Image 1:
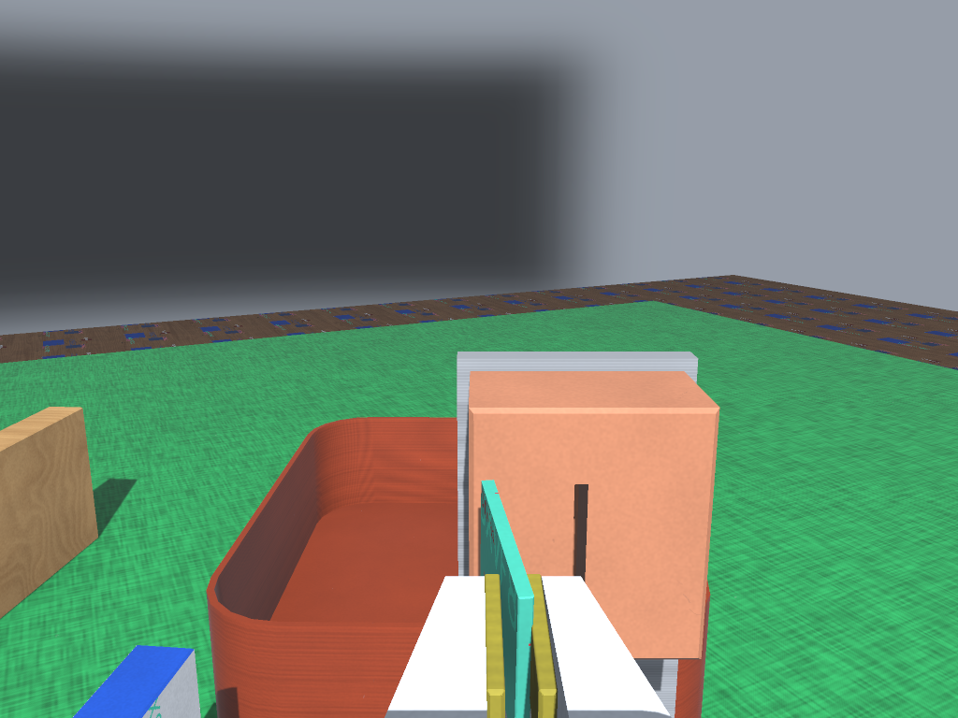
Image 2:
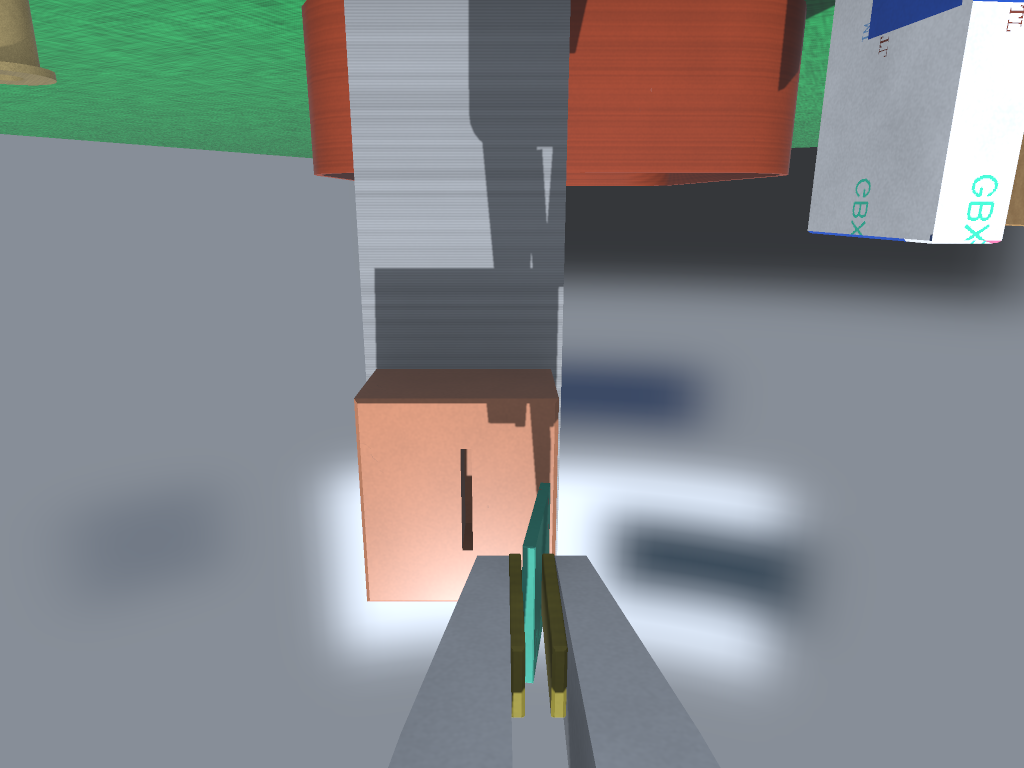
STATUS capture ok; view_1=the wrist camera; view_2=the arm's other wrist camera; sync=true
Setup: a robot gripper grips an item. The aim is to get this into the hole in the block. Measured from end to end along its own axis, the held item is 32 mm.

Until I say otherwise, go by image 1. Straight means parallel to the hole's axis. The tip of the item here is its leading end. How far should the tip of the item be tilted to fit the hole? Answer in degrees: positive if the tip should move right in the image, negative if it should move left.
+7.4°
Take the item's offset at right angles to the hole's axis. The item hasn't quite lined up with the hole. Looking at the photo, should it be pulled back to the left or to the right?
It should be pulled back to the right.
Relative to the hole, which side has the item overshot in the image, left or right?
Left
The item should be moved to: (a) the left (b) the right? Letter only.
b
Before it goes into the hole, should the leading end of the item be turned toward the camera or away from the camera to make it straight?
away
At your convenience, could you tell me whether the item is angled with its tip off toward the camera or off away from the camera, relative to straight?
Toward
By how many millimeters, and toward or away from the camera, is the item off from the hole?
7.1 mm toward the camera.
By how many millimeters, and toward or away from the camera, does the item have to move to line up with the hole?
7.1 mm away from the camera.
